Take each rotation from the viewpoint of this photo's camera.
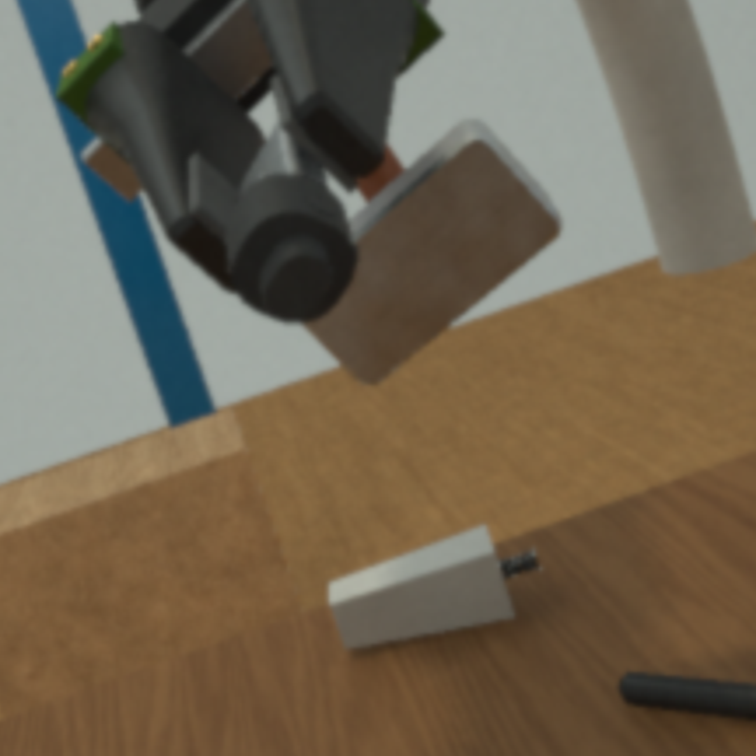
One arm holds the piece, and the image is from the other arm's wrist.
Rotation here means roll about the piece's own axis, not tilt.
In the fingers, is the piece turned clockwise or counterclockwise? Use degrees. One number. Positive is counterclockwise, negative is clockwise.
17
